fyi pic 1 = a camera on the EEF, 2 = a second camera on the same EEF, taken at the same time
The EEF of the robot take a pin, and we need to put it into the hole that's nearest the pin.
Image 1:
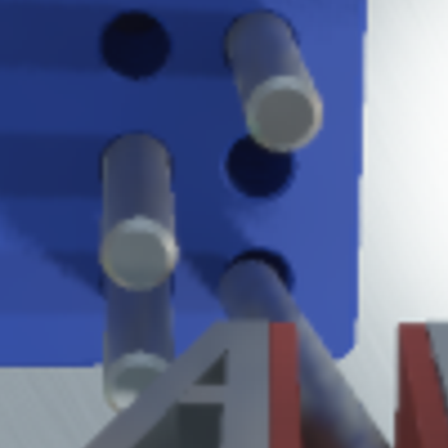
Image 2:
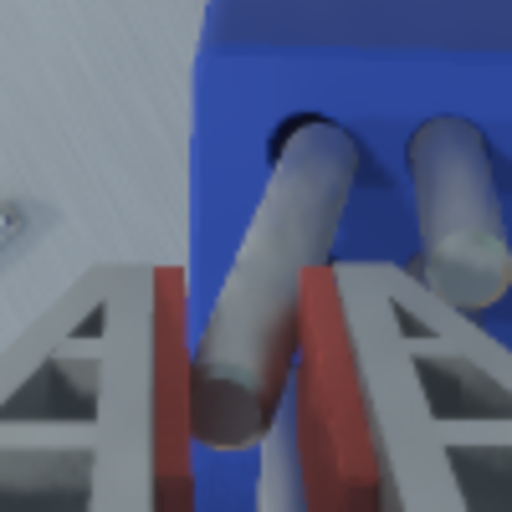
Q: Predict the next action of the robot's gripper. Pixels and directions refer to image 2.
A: Swing the pin's back end 7° to the right, pivoting on its tip. Move the pin 0.12 cm to the left. Then guide it straight in.
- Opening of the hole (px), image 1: (257, 281)
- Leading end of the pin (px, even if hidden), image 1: (247, 288)
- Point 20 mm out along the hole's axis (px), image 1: (272, 352)
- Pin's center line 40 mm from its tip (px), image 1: (339, 442)
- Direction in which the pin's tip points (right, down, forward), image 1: [-0.20, -0.29, 0.94]
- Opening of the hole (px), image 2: (308, 150)
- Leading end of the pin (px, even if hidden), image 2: (321, 155)
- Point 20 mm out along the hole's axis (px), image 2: (307, 228)
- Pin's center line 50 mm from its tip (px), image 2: (228, 399)
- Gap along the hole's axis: 0.17 cm
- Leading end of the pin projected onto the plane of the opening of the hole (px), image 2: (321, 149)
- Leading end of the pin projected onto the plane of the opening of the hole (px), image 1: (246, 283)
